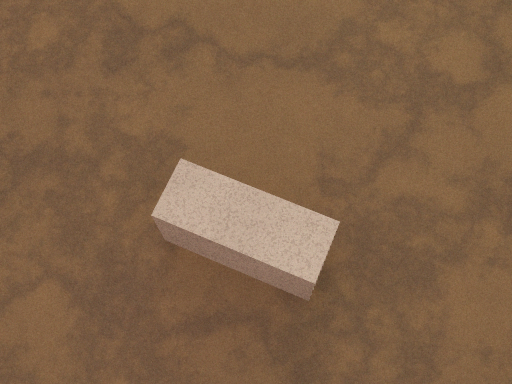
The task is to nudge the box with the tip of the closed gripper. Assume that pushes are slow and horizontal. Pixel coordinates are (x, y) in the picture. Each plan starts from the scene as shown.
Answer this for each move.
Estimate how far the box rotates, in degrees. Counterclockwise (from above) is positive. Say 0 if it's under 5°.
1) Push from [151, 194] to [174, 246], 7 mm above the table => 12
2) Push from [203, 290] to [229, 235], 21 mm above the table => -33
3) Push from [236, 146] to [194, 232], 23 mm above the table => 39
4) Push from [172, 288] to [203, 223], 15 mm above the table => -34
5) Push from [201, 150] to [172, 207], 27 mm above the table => 26
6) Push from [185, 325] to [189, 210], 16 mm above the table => -34
